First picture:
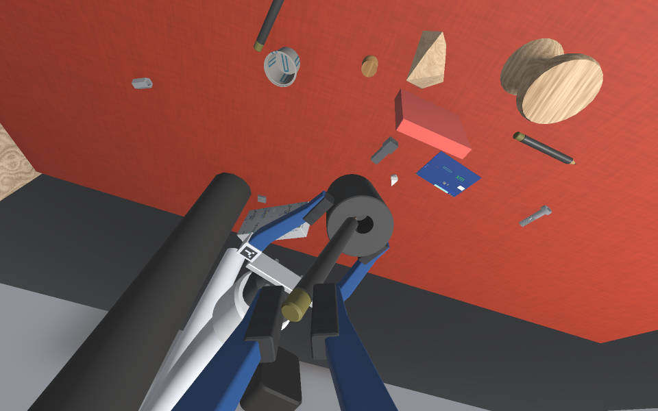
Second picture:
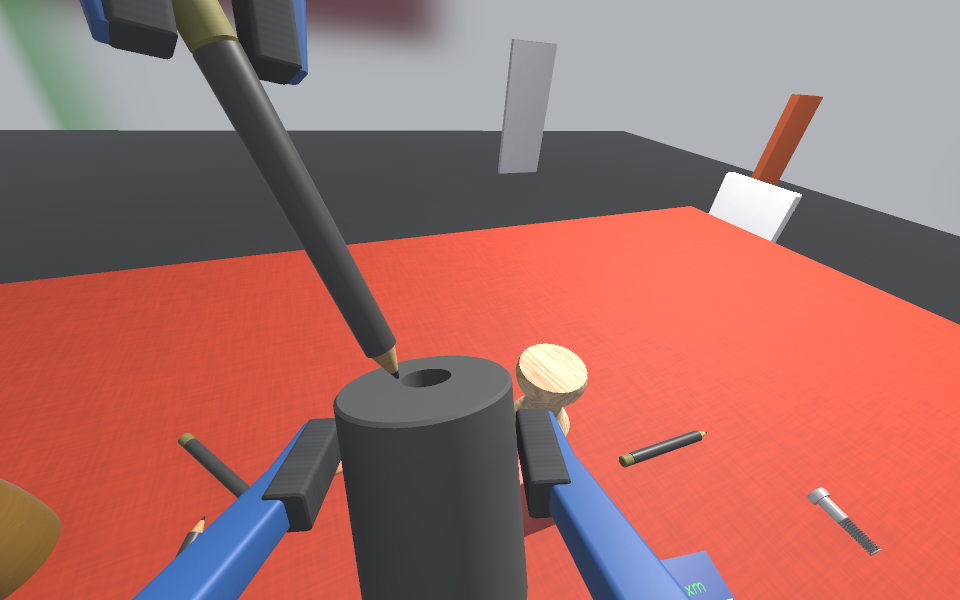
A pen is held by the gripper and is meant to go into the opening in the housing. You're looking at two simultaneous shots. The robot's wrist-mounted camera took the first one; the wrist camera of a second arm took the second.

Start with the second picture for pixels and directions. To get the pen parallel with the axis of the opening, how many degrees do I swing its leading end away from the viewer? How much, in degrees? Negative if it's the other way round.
-12
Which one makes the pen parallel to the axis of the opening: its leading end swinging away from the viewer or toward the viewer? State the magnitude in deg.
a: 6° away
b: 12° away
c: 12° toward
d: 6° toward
c
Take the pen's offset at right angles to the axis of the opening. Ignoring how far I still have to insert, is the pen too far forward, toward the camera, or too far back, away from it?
It's too far back.
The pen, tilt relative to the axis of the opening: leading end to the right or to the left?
right
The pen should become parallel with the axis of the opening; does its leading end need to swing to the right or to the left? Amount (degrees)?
left, 18°
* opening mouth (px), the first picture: (363, 224)
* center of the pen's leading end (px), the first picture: (355, 217)
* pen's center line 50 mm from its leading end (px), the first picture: (333, 249)
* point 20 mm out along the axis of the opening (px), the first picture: (367, 236)
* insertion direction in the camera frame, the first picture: [-0.03, -0.33, 0.94]
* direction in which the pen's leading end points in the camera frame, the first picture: [0.34, -0.33, 0.88]
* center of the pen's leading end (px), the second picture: (397, 378)
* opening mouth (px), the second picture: (426, 377)
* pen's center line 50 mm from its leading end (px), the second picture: (317, 232)
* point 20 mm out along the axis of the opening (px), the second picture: (419, 315)
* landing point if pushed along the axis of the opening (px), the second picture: (398, 379)
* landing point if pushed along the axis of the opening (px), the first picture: (355, 216)
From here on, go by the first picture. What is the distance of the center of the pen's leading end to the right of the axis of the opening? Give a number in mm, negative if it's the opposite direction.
-4
